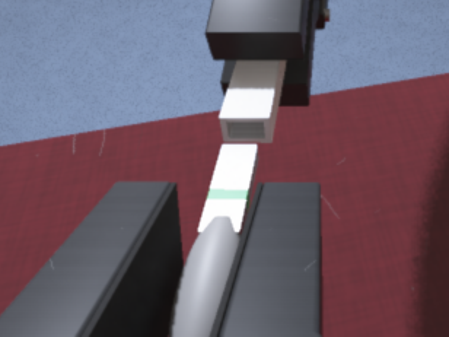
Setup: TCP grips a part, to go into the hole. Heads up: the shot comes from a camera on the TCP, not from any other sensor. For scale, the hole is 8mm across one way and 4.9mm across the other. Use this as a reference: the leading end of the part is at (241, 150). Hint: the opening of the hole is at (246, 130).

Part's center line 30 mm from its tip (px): (206, 293)
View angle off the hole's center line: 46.0°
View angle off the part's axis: 47.9°
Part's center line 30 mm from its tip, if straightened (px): (206, 293)
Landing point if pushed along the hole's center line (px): (246, 130)
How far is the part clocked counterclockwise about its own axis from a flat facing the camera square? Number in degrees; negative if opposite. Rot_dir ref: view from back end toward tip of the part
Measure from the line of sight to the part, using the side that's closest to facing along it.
+15.7
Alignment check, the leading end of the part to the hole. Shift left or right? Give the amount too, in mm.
0.0 mm
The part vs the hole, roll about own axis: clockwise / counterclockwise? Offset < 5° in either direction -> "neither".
neither
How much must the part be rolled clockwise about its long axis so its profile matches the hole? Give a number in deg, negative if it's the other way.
0.0
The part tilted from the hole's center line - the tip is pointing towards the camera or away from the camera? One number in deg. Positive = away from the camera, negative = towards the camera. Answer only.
0.0
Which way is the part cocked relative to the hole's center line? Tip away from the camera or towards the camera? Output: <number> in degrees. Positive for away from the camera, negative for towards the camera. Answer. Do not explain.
0.0
